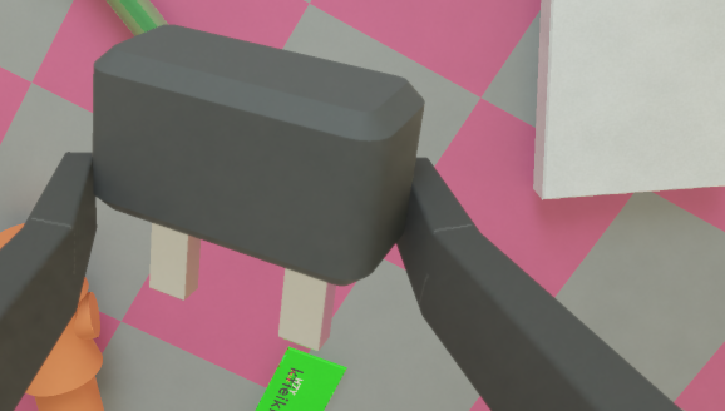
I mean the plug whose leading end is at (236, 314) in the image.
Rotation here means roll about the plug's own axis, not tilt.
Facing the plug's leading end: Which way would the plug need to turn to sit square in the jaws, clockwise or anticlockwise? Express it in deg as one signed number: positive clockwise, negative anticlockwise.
29
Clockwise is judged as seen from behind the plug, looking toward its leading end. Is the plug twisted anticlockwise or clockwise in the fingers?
Clockwise
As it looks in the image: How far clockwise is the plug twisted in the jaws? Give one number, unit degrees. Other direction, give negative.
29
